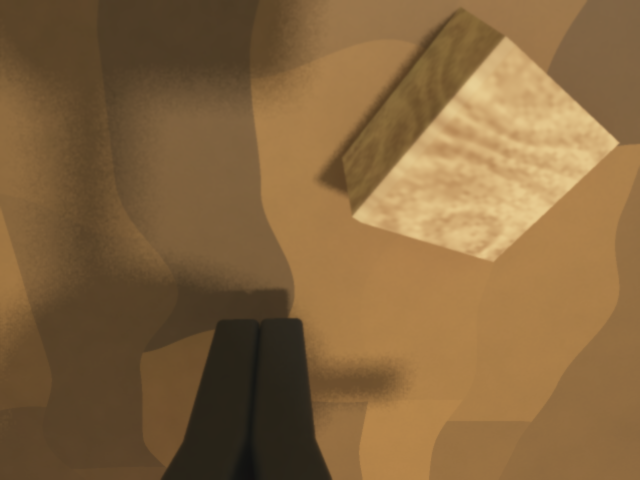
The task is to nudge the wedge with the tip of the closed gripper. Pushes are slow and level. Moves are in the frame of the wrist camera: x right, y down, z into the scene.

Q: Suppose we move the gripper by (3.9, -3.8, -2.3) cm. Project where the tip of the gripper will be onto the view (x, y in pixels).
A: (463, 175)

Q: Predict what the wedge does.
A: It slides along with almost no turn.
